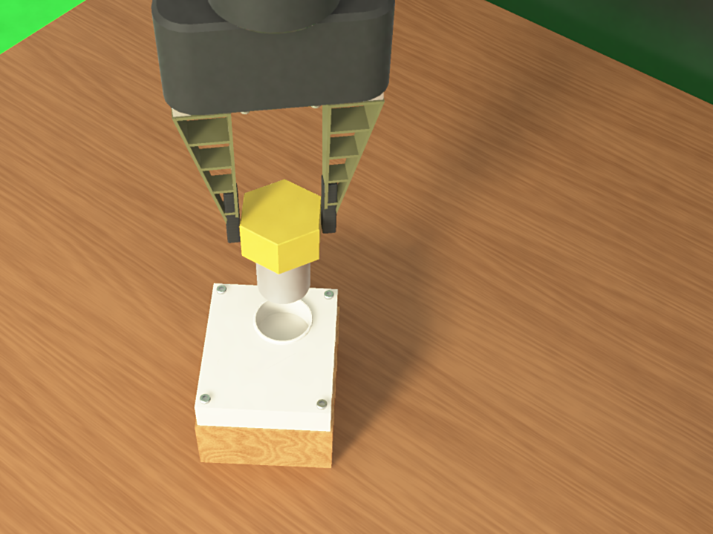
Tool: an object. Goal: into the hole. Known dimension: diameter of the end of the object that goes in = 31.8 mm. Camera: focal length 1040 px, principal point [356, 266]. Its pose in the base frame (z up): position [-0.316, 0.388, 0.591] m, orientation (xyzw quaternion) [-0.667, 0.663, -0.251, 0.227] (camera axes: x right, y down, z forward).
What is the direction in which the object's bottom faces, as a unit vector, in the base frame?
[0.00, 0.00, -1.00]

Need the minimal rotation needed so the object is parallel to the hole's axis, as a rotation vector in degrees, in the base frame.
[0, 0, 0]
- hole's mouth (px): [283, 318]
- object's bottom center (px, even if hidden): [283, 285]
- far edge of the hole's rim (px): [282, 296]
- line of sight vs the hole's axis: 37 deg
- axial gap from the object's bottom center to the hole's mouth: 32.5 mm
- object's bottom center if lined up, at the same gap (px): [281, 286]
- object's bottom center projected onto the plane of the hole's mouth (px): [284, 317]
